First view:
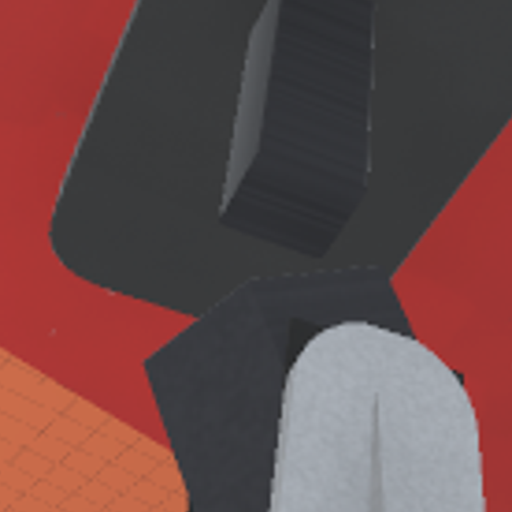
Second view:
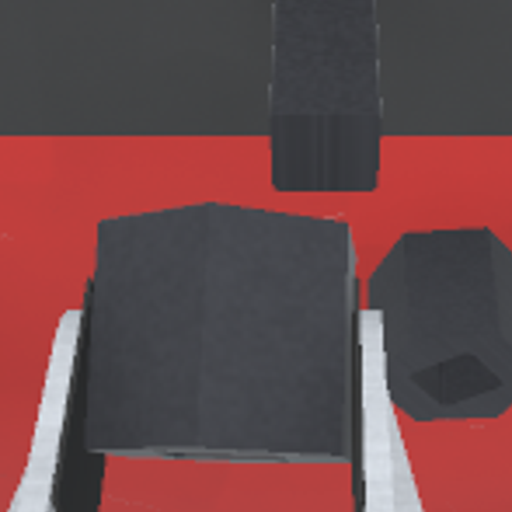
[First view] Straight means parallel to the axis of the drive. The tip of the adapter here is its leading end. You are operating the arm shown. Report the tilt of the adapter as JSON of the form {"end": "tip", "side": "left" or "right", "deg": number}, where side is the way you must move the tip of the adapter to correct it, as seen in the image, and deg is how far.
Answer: {"end": "tip", "side": "right", "deg": 24}
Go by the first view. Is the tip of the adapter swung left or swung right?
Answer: It's swung left.
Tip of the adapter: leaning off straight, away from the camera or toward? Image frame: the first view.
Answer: Toward
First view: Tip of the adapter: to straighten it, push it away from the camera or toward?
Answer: Away
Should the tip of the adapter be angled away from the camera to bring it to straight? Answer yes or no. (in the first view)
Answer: yes
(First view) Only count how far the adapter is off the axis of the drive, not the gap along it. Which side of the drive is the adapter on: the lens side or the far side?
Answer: the far side
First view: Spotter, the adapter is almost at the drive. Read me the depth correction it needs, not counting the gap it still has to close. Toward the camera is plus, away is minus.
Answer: +11 mm
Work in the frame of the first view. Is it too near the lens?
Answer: No
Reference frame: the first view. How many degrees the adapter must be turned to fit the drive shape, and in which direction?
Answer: 4° clockwise
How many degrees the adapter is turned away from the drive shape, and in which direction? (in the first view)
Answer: 4° counterclockwise
